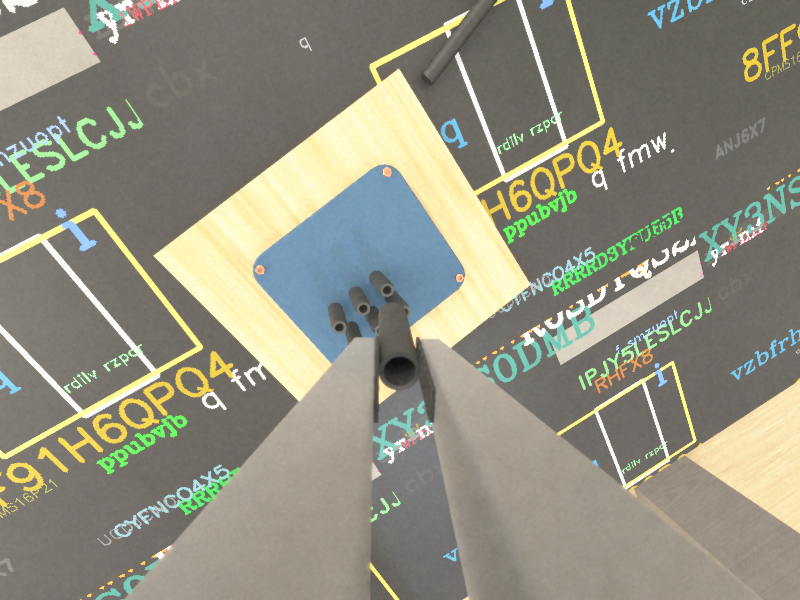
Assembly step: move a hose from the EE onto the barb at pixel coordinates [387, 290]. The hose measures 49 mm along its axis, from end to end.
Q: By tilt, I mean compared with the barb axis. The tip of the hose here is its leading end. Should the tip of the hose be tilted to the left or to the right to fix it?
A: The tip should be tilted to the left.

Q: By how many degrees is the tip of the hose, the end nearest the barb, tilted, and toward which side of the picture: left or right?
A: 9° to the right

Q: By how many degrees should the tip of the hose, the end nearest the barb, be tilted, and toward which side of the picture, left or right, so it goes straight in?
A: 9° to the left

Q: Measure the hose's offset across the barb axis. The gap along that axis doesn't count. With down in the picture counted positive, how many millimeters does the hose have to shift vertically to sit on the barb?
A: -4 mm

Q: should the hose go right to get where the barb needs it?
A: yes

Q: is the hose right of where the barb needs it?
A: no
